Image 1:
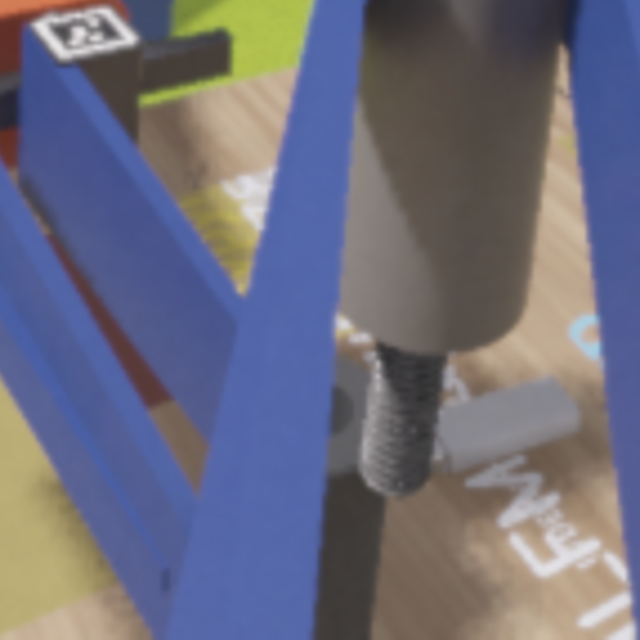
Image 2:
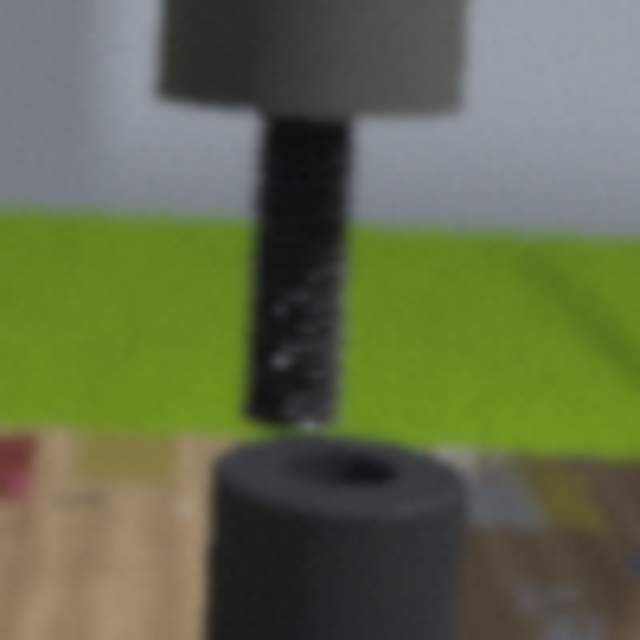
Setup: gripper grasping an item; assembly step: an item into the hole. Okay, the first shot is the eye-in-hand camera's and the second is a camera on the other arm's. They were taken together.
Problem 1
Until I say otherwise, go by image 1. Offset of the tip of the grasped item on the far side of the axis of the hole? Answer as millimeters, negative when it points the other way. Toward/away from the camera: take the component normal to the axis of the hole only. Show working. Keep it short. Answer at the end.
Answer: Image 1: lower end at (394, 468), hole at (317, 407)
Image 2: lower end at (290, 420), hole at (339, 469)
Let g be the gap along the axis, d the offset away from image 1's camera, and s the offset to the right in image 1
s ≈ 9.3 mm
In image 1 it looks -4.7 mm out along the axis: 0.76 g + 0.66 d - 0.02 s = -4.7
In image 2 it looks 3.4 mm out along the axis: 0.96 g - 0.24 d + 0.16 s = 3.4
Solving: g = 0.2 mm, d = -7.1 mm
So: -7.1
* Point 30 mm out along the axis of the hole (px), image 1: (343, 168)
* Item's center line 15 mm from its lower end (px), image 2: (301, 224)
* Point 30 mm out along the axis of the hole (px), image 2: (370, 38)
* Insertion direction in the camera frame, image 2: [-0.04, 0.97, 0.25]
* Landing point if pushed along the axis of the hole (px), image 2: (290, 423)
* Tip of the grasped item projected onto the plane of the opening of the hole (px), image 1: (394, 470)
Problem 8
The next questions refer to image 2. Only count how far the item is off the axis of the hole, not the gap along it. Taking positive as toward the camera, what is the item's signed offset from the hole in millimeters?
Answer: -11.1 mm
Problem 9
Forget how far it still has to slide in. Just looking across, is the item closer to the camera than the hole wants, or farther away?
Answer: farther away
